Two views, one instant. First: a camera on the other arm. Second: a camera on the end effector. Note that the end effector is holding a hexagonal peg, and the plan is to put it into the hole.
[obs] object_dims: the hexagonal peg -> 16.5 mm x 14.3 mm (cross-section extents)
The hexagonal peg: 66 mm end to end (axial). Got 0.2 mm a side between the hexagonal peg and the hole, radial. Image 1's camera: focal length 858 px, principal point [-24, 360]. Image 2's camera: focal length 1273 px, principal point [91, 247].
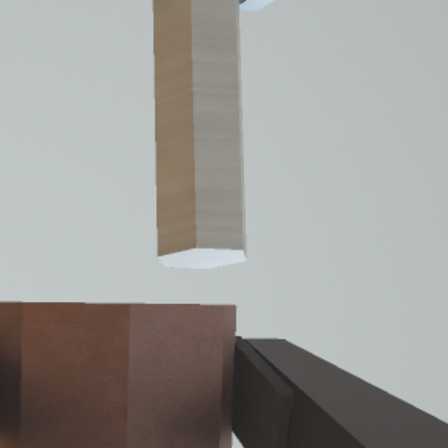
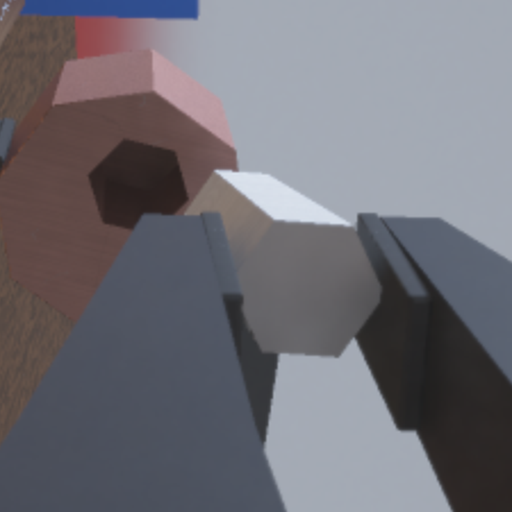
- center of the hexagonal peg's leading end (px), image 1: [202, 258]
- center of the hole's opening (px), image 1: [113, 303]
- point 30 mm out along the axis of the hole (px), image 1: [117, 129]
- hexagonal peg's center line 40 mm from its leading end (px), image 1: [197, 42]
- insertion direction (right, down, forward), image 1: [-0.01, 1.00, 0.07]
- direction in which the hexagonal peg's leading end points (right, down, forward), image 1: [-0.01, 0.99, -0.12]
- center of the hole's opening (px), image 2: [138, 187]
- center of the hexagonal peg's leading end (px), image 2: [236, 217]
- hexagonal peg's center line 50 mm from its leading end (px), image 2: [284, 266]
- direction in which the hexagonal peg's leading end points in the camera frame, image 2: [0.00, -0.14, 0.99]
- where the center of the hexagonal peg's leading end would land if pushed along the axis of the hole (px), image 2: [233, 203]
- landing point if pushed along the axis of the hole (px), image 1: [200, 304]
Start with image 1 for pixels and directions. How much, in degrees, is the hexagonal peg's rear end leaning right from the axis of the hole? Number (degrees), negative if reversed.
-2
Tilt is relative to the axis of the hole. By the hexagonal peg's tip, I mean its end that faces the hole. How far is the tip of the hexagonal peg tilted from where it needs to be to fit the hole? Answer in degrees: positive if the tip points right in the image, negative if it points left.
+2°
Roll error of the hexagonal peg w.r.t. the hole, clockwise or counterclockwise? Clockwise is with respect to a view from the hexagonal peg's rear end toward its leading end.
counterclockwise
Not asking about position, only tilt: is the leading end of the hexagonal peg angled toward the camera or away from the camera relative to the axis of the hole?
toward
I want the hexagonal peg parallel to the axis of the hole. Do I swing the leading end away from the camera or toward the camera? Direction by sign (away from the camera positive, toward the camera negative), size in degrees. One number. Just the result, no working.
+10
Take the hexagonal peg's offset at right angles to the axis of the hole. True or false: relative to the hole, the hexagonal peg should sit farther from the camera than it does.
False
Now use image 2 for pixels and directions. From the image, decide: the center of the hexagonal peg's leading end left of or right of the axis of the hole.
right
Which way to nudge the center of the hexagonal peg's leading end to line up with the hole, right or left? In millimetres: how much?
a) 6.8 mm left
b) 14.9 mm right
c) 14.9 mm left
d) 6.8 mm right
c
